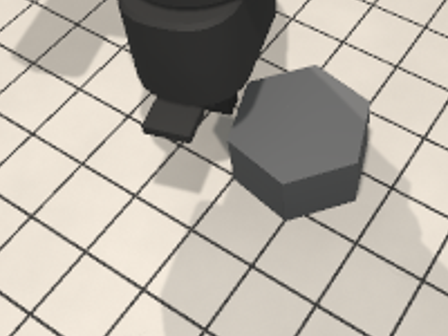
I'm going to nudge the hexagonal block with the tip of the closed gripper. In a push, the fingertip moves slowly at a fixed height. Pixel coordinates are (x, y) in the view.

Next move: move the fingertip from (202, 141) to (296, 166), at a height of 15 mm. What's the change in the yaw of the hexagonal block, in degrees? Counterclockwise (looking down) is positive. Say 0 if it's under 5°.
19
